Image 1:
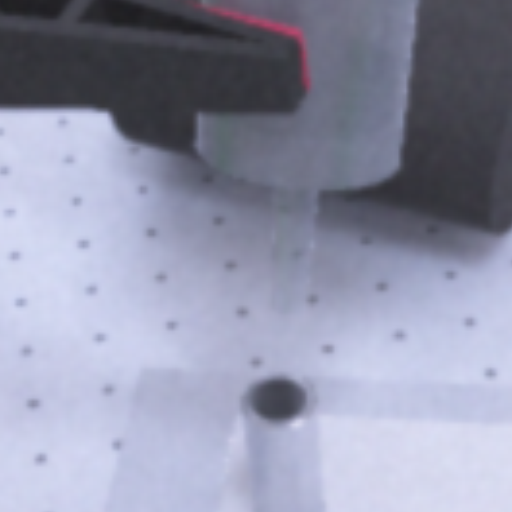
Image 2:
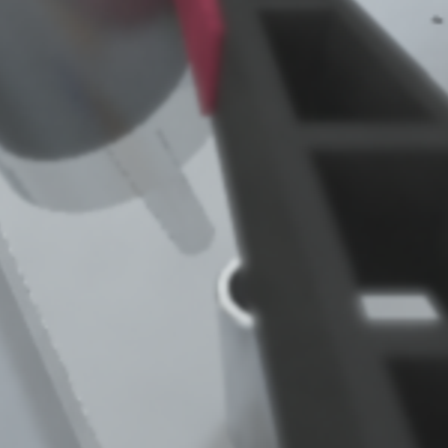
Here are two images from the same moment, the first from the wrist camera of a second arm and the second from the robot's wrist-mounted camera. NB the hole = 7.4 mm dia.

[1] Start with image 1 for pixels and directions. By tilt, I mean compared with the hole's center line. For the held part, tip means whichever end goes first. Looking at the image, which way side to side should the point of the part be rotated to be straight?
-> Right
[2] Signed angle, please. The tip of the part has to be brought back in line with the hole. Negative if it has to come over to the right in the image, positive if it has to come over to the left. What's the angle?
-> -8°
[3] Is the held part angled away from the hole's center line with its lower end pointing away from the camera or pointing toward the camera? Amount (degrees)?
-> 17° toward
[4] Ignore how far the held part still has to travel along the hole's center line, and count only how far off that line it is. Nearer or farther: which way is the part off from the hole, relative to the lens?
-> Farther
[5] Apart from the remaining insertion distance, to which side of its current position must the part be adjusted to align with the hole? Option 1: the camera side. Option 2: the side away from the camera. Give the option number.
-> 1
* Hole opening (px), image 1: (278, 399)
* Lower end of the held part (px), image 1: (287, 306)
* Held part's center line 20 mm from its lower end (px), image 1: (298, 152)
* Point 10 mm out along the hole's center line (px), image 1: (272, 343)
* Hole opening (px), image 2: (262, 288)
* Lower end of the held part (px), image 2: (194, 237)
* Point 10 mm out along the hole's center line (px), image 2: (258, 220)
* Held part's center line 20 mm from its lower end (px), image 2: (110, 104)
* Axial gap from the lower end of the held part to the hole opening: 10.0 mm
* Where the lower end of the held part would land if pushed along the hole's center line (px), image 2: (201, 304)
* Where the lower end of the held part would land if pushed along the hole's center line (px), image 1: (292, 362)
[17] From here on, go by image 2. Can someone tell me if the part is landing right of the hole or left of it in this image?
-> It's landing left of it.
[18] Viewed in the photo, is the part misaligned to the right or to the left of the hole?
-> Left
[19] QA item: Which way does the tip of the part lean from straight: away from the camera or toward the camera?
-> The tip leans 3° away from the camera.
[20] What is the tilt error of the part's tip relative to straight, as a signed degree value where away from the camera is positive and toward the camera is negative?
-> +3°
